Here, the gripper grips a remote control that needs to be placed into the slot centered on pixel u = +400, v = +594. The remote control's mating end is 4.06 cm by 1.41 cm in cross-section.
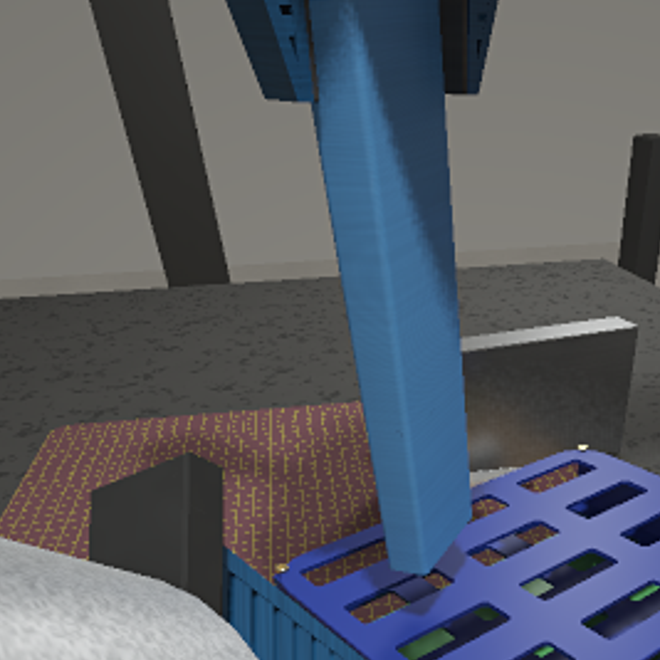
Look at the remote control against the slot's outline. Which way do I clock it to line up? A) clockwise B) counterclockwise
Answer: A
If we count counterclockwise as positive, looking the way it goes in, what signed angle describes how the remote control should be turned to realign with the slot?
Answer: -27°
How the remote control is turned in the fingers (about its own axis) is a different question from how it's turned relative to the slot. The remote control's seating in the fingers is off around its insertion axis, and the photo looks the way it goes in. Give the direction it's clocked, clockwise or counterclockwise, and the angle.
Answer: counterclockwise, 22°
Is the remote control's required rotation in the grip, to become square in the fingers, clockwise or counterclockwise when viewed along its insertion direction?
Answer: Clockwise
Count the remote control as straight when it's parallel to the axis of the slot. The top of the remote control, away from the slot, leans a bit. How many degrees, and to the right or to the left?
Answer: 3° to the left
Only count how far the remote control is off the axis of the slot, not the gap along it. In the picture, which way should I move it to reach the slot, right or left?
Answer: left
